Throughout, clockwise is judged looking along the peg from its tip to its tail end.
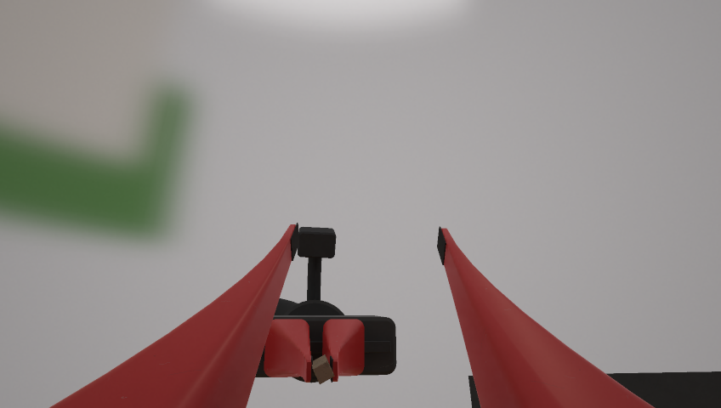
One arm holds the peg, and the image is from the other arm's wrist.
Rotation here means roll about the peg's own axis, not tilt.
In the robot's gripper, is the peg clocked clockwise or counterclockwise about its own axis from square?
Counterclockwise
